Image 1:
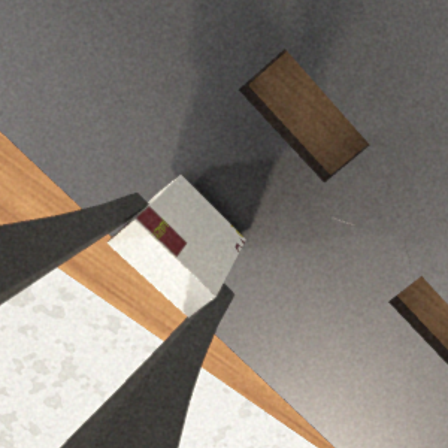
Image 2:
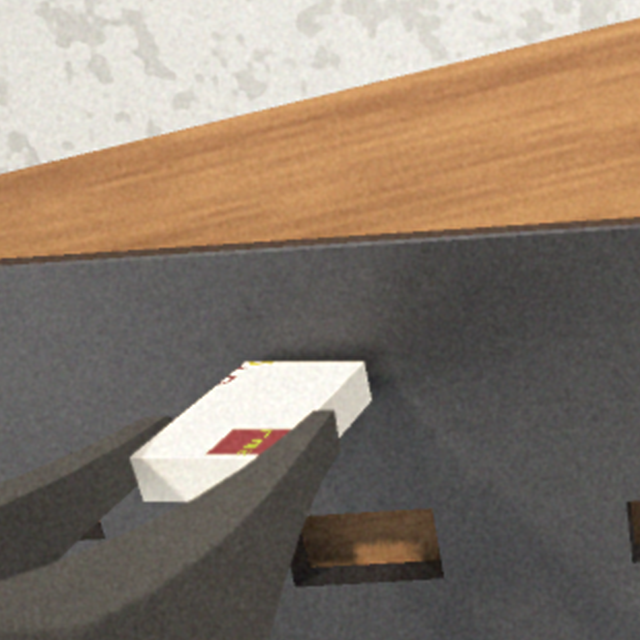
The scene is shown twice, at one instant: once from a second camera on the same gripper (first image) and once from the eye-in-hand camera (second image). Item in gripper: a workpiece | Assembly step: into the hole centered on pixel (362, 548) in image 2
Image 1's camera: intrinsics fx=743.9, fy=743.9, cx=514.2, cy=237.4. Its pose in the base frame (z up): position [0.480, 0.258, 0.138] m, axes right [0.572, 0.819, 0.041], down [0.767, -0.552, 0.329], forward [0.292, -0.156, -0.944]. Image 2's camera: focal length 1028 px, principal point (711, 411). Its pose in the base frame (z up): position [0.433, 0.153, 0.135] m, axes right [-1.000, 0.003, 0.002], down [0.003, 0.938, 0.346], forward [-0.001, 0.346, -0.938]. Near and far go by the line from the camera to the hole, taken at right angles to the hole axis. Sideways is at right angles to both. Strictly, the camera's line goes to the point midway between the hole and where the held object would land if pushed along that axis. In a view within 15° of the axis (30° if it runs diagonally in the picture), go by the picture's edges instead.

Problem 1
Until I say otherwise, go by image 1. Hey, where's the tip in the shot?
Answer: (202, 216)
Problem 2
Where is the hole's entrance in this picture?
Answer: (305, 117)
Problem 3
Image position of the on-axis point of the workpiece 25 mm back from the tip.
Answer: (163, 269)
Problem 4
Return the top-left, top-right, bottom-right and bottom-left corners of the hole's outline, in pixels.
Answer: (238, 89), (284, 48), (370, 145), (324, 183)
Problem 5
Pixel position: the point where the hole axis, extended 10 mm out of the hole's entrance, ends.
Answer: (291, 128)
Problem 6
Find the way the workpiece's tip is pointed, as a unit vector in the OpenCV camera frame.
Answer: [-0.16, -0.33, 0.93]
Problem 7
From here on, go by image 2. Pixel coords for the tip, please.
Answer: (308, 381)
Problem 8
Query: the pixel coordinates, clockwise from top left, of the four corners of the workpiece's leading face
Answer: (245, 362), (364, 361), (371, 399), (255, 400)
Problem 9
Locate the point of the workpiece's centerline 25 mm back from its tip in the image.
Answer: (208, 478)
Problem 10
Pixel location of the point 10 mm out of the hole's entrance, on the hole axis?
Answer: (337, 585)
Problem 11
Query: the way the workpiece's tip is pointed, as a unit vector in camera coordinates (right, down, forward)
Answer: [0.07, -0.43, 0.90]
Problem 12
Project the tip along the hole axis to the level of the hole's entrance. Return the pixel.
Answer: (315, 375)
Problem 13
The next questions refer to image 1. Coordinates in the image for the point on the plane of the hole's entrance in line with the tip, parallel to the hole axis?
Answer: (207, 212)
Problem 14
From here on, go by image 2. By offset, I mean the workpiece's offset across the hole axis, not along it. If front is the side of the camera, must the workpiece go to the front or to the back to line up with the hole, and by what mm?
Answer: To the back, 16.4 mm.
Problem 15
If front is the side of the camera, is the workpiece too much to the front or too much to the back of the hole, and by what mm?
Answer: Too much to the front, 16.4 mm.
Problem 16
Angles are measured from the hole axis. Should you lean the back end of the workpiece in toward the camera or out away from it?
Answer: toward
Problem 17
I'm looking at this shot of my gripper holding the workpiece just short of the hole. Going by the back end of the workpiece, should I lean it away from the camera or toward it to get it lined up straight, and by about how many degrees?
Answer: Toward the camera, 7°
